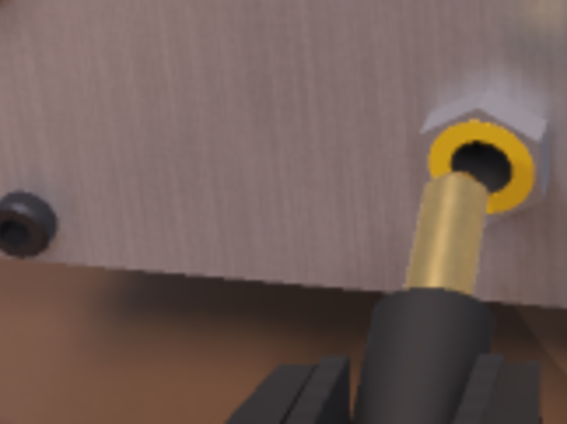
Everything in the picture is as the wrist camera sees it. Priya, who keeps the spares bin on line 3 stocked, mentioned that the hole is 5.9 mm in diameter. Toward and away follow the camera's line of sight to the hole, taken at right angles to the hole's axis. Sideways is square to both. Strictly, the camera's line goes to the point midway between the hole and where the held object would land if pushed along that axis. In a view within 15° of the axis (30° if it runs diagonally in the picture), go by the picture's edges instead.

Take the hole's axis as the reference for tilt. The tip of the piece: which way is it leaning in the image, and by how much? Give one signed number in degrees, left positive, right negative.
13°
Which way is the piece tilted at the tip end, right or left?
Left
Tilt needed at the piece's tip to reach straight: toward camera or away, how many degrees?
Away, 17°
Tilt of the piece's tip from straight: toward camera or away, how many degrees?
Toward, 17°
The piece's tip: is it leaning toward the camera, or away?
toward
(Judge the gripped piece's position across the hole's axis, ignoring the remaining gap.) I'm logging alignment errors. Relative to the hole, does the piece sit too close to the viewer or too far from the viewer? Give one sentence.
It sits too close to the viewer.
